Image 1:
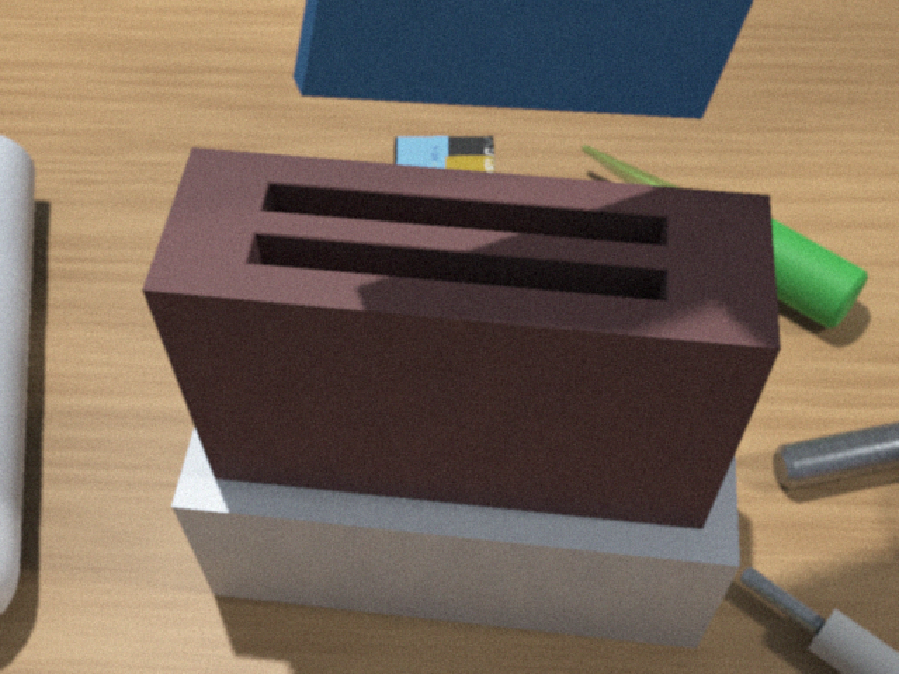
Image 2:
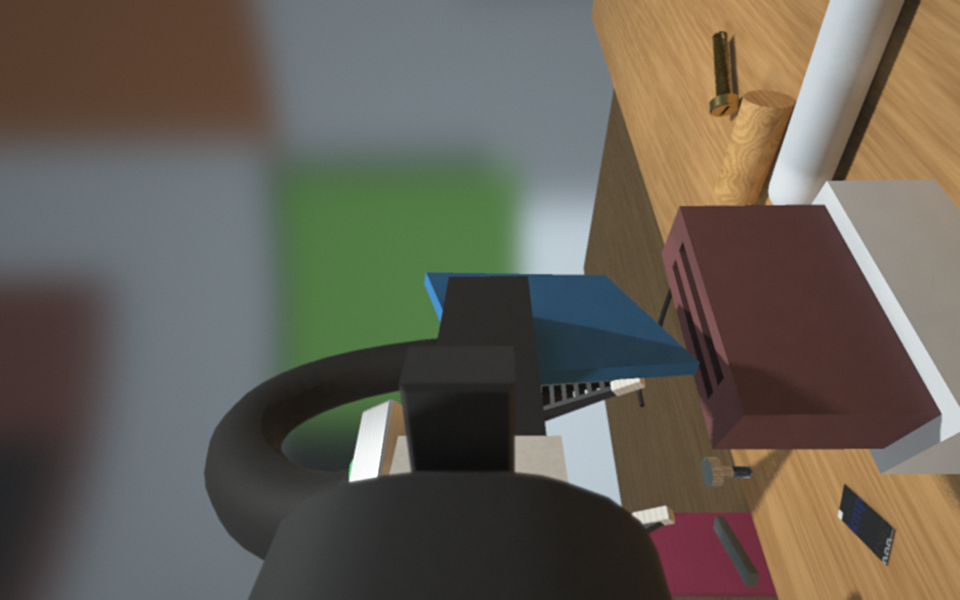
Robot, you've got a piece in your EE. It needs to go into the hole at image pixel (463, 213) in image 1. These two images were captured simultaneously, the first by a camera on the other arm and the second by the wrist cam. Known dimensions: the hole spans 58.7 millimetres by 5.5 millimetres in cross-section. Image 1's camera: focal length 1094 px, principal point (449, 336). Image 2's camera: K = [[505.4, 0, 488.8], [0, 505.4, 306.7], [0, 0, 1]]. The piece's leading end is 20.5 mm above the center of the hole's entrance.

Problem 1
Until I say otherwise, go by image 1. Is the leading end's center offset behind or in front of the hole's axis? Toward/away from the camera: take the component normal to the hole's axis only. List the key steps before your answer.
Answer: Image 1: leading end at (511, 100), hole at (463, 213)
Image 2: leading end at (644, 318), hole at (698, 307)
Let g be the gap along the axis, d the offset away from image 1's camera, and s the offset to the right in image 1
s ≈ 6.1 mm
In image 1 it looks 14.7 mm out along the axis: 0.66 g + 0.75 d - 0.02 s = 14.7
In image 2 it looks 17.2 mm out along the axis: 0.93 g - 0.28 d - 0.23 s = 17.2
Solving: g = 20.5 mm, d = 1.7 mm
So: behind
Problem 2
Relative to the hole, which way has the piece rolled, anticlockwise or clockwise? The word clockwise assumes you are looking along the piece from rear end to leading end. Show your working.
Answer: Across its leading end, its midline runs from (296, 87) to (694, 111)
Matched to the hole, that would run from (295, 43) to (720, 156)
So it's rolled about 24° anticlockwise
So: anticlockwise
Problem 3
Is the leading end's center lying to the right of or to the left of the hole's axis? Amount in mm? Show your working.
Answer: Leading end at (511, 100), hole at (463, 213)
Gap along the axis ≈ 20.5 mm
Pushed straight in, it lands at (505, 205)
Its miss has a component of 41.7 px to the right
Scale that way ≈ 6.86 px/mm
Offset = 41.7 / 6.86 = 6.1 mm
So: 6.1 mm right
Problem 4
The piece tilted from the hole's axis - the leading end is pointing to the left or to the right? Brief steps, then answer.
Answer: Leading end at (511, 100)
10 mm back along its center line: (533, 30)
If it were straight, that would be at (514, 39)
The difference has a component of 18.6 px to the right
At about 8.06 px/mm, that's 18.6 / 8.06 = 2.3 mm
Its rear end leans asin(2.3 / 10) = 13° that way, so its leading end points to the left
So: left
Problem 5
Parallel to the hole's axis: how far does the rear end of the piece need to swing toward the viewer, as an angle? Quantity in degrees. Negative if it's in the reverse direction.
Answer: 16
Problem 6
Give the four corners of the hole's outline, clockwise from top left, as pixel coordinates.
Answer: (269, 182), (666, 216), (666, 244), (261, 210)
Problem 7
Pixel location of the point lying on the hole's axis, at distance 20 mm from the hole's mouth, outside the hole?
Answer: (464, 110)
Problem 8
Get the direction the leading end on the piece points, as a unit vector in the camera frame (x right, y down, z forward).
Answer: [-0.24, 0.75, 0.62]
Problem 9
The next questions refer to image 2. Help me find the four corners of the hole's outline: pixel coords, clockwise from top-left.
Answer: (682, 241), (723, 377), (717, 385), (678, 251)
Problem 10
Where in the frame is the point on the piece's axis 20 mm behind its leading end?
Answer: (593, 319)
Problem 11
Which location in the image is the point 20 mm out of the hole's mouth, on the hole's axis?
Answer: (641, 307)
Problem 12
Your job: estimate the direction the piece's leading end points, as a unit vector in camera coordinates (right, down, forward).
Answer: [0.94, -0.01, 0.34]
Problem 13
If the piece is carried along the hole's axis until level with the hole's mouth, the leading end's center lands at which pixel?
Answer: (704, 317)
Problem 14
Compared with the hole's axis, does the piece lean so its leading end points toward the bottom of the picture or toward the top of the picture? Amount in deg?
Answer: 0°
